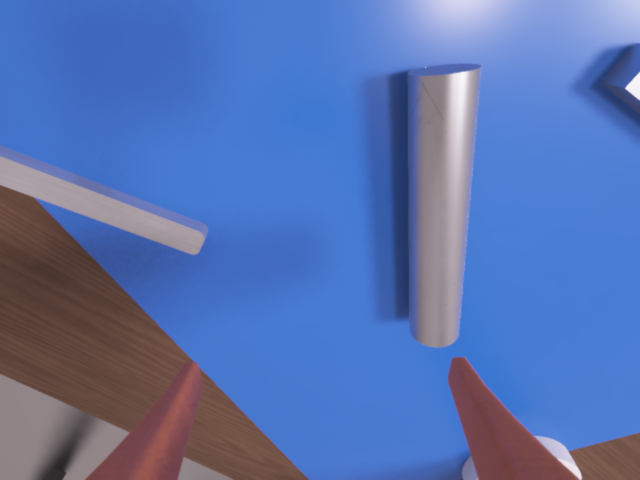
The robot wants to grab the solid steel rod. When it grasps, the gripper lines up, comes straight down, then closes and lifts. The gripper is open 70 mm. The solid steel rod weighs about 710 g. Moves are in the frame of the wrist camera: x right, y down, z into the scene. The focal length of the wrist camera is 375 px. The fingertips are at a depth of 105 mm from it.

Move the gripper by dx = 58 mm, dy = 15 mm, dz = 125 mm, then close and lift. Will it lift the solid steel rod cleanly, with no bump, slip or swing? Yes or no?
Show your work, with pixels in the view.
Open fingertips: [360, 325] and [474, 322]
Their height above the table: 8 mm
Way in: clear.
The fingers overlap it by 20 mm from their tips.
Width at the pads: 28 mm
Once gripped, the pads press on it head-on.
Weight: about 710 g
Center of mass: [437, 224], 71 mm horizontally from the middle of where it's gripped
That's more twist than the pads can resist.
Answer: No

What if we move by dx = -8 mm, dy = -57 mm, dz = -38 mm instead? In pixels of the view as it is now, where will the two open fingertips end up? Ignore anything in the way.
[86, 130] and [479, 121]

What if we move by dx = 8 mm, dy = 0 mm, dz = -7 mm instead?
[223, 381] and [489, 376]
